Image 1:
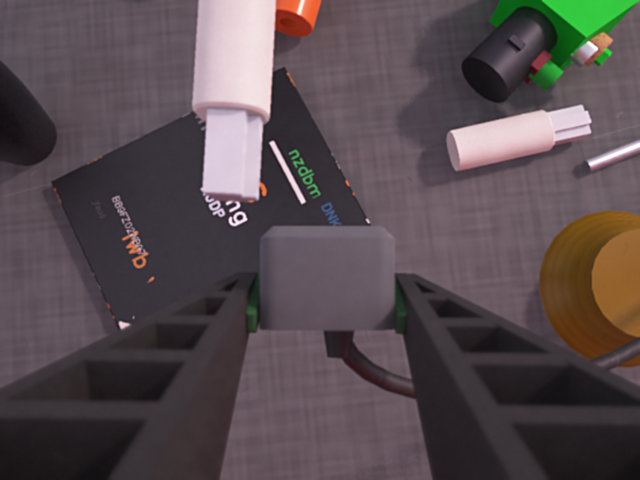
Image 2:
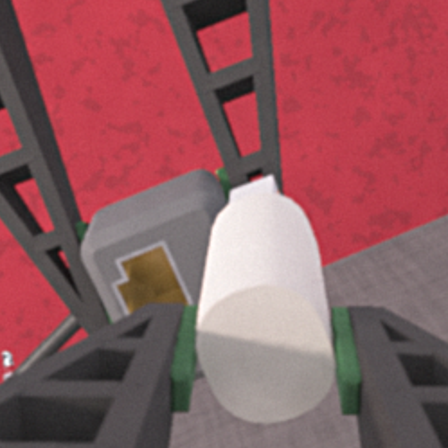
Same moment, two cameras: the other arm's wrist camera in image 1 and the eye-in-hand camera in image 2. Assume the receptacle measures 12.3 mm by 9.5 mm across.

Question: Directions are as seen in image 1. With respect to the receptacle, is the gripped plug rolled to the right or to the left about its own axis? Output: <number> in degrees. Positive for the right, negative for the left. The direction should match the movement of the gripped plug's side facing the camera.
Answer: -1
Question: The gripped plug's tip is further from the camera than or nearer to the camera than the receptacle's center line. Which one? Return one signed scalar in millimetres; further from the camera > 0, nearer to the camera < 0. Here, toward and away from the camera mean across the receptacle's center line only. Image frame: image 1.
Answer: -5
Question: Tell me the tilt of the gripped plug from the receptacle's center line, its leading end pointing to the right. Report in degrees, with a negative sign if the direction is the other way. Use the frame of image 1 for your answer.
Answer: -3
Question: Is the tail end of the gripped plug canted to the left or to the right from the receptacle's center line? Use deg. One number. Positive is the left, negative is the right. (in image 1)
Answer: -3
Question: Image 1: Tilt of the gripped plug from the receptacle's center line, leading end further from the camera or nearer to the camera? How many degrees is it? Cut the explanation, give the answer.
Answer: 1° further
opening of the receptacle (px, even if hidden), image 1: [338, 230]
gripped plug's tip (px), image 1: [226, 198]
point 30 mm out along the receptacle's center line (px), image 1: [338, 77]
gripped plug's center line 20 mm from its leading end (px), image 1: [233, 90]
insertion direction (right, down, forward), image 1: [0.00, 1.00, -0.06]
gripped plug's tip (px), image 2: [265, 217]
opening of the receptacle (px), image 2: [156, 287]
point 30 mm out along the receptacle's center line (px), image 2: [145, 363]
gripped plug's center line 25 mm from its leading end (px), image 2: [265, 270]
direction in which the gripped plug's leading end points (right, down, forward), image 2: [0.02, -0.30, 0.95]
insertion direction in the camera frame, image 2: [-0.03, -0.29, 0.96]
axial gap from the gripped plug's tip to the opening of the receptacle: 5 mm
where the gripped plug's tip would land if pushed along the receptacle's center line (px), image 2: [263, 207]
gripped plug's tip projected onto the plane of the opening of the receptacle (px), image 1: [226, 227]
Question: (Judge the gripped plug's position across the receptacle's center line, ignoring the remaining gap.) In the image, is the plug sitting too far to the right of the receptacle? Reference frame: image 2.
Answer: Yes
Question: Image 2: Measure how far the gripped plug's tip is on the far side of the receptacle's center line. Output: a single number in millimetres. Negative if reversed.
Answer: -13
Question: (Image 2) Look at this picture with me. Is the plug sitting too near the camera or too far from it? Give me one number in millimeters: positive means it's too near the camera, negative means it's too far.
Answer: +13 mm
